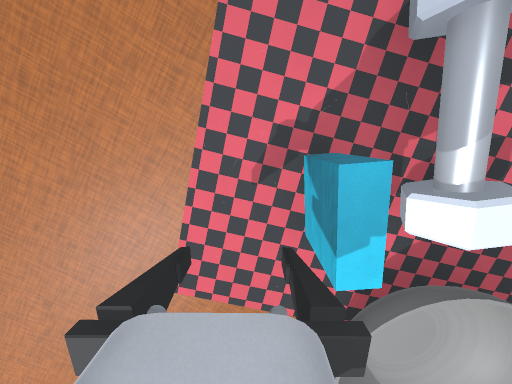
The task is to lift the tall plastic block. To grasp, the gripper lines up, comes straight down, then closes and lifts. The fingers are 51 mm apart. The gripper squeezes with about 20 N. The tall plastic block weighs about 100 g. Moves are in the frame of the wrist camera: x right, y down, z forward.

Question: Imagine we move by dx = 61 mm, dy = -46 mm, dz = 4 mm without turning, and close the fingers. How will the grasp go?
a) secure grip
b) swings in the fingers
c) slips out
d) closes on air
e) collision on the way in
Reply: a

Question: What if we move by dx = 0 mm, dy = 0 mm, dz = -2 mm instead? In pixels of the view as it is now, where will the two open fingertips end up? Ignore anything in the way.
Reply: (189, 256) and (282, 257)
